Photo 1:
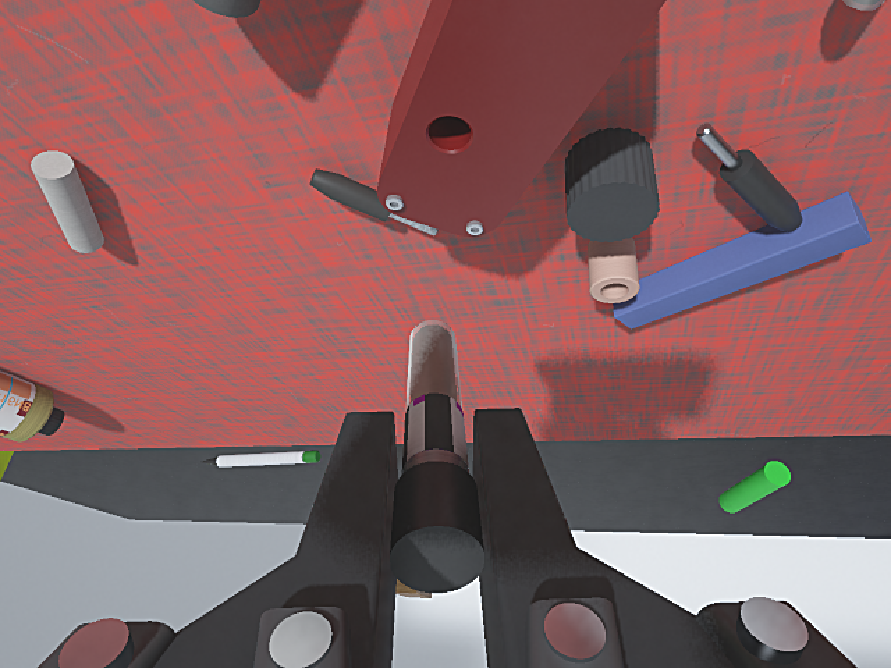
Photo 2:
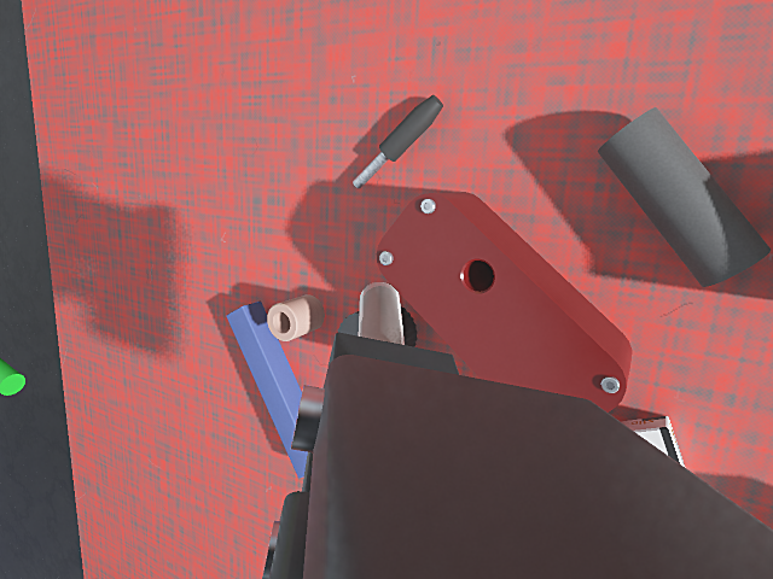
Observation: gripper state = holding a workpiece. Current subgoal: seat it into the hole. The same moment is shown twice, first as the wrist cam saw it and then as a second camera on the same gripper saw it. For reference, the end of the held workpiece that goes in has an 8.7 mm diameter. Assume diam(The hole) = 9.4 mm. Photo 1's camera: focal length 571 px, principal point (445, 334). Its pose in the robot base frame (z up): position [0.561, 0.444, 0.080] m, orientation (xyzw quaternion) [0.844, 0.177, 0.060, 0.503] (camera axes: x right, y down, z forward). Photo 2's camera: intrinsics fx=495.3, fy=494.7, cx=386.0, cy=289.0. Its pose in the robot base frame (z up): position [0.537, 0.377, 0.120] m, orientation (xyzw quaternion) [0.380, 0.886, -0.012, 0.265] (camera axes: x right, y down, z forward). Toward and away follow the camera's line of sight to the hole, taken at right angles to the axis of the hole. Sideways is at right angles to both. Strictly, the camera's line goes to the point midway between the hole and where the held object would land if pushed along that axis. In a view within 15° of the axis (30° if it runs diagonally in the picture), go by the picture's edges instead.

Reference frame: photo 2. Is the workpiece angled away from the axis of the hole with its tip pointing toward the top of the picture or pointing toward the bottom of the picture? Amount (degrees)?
28° up
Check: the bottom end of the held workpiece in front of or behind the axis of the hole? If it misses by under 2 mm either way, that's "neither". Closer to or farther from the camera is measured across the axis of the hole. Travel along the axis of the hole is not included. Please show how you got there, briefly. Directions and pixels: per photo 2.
Photo 2: tip at (379, 297), hole at (477, 276)
Photo 1: tip at (432, 338), hole at (449, 135)
Let g be the gap along the axis, d the offset away from photo 2's camera, and s the offset downward in photo 2
s ≈ -5.0 mm
In photo 2 it looks 21.0 mm out along the axis: 0.35 g + 0.93 d + 0.04 s = 21.0
In photo 1 it looks 36.5 mm out along the axis: 0.67 g + 0.47 d - 0.58 s = 36.5
Solving: g = 46.4 mm, d = 5.3 mm
So: Behind
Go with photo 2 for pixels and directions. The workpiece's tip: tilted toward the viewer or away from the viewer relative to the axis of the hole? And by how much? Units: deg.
20° away
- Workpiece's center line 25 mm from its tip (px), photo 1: (434, 415)
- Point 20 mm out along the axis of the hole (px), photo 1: (442, 204)
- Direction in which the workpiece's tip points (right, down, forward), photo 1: [-0.03, -0.46, 0.89]
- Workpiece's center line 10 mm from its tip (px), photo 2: (380, 321)
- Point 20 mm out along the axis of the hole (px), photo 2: (453, 288)
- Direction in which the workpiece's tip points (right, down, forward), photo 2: [-0.03, -0.46, 0.89]
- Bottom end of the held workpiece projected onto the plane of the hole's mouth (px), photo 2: (455, 267)
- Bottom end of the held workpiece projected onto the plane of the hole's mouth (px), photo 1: (450, 160)
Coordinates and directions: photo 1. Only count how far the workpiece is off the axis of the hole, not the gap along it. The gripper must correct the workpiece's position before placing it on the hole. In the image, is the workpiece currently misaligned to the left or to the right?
To the right
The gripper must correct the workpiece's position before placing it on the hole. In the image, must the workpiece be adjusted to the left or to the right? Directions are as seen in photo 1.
To the left
